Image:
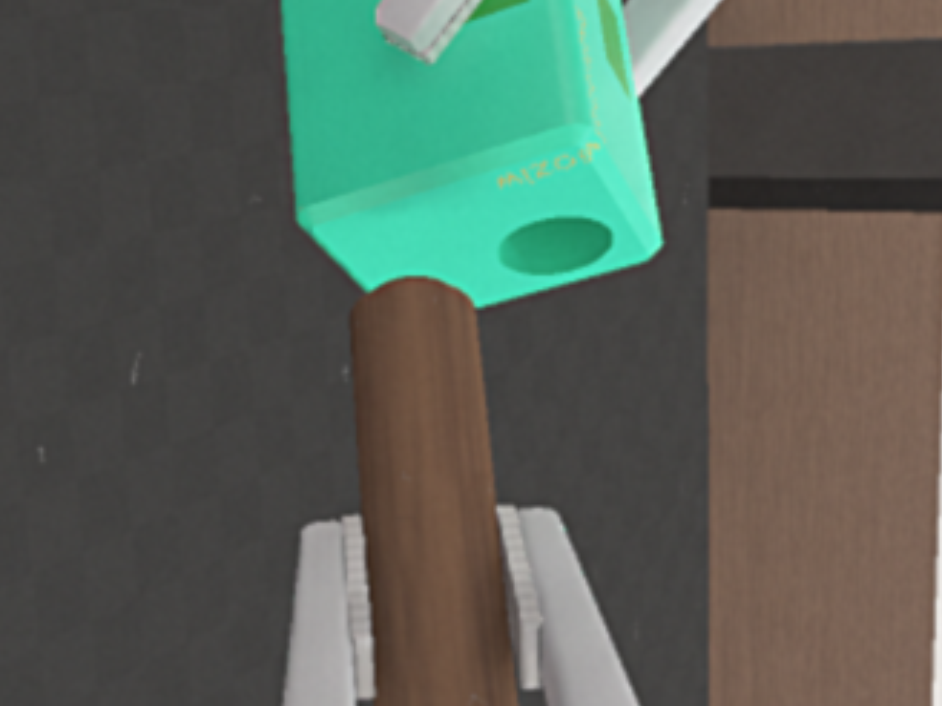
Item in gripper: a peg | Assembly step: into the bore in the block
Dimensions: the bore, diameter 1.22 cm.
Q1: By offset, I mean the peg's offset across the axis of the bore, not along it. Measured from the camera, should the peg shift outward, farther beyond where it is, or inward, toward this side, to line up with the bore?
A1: Outward
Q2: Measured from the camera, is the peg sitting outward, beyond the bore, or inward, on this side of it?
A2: Inward
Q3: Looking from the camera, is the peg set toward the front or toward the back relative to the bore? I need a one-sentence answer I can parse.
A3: It is set toward the front.
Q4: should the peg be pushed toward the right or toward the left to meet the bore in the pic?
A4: toward the right
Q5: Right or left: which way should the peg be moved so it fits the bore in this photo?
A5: right
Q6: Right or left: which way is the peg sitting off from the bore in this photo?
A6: left
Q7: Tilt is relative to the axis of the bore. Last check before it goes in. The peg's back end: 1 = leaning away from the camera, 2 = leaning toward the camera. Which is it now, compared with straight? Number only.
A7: 2
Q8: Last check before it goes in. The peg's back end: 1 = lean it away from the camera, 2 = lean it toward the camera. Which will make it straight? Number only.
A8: 1
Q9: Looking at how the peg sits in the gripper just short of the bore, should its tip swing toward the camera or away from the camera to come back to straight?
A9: Its tip should swing 6° toward the camera.
